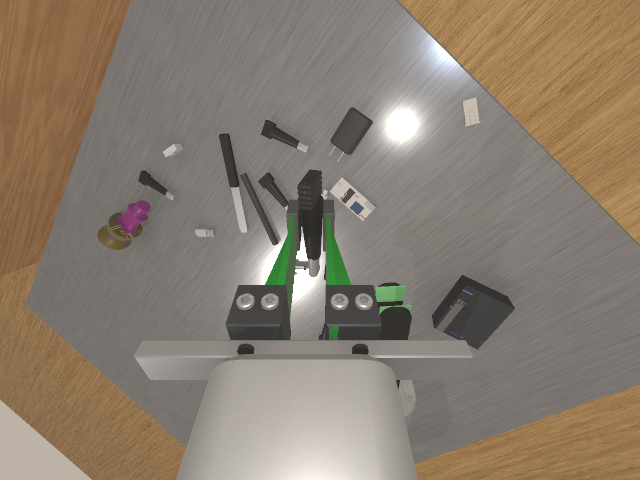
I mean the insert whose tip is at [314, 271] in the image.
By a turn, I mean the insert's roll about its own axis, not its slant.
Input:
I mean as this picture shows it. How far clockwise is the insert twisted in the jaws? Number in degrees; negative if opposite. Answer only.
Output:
+15.7
